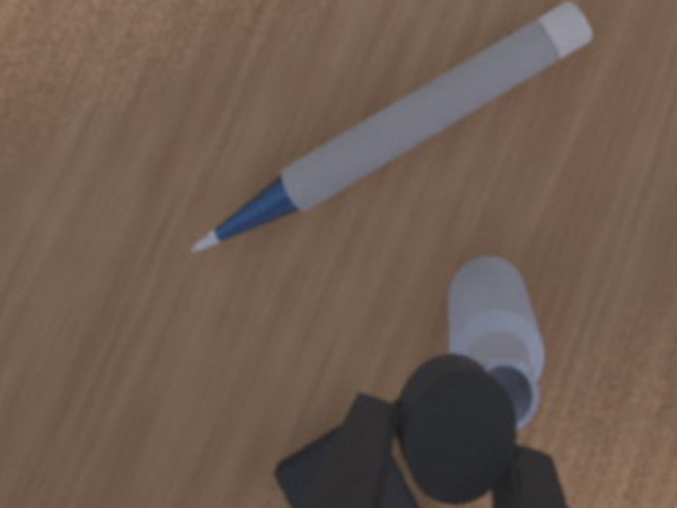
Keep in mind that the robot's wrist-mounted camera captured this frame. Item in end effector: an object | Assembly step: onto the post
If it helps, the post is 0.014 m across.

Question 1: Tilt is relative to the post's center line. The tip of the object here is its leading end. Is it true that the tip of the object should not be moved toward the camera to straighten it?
No
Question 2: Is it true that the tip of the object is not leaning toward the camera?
Yes
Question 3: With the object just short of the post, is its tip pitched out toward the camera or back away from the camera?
Back away from the camera
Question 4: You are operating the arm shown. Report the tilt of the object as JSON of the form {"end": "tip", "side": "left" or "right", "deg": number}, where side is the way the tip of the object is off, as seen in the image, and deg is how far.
{"end": "tip", "side": "left", "deg": 13}
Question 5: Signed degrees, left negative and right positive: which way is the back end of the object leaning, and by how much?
+13°
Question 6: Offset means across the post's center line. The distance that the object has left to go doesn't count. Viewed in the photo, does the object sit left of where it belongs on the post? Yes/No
Yes
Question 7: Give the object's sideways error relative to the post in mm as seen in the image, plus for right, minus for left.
-10.4 mm
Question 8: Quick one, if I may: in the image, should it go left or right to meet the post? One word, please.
right
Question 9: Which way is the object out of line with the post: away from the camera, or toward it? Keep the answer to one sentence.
It is out of line toward the camera.
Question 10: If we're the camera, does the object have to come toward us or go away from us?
away from us
